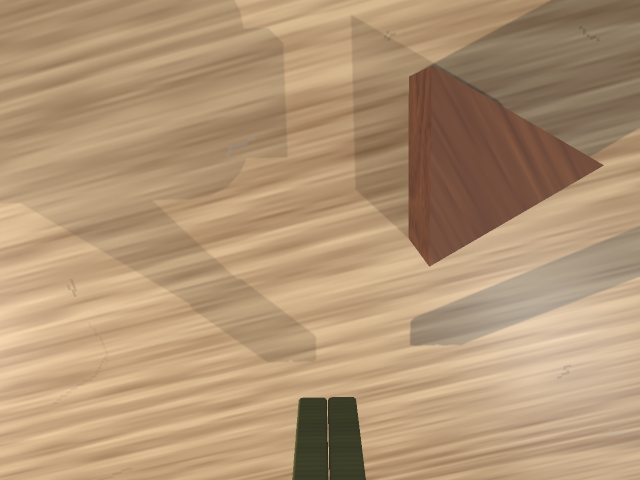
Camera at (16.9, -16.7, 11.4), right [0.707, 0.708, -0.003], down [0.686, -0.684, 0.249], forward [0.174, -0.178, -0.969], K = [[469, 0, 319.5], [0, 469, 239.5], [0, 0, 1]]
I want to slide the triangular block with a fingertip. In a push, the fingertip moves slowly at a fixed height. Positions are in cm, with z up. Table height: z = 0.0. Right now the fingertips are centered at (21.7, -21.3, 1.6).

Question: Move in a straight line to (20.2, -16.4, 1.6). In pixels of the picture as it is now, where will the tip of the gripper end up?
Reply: (440, 225)

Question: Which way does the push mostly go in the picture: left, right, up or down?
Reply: up

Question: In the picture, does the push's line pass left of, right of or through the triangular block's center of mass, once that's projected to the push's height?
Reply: Through it

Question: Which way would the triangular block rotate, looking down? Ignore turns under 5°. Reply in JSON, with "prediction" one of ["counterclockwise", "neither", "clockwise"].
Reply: {"prediction": "neither"}
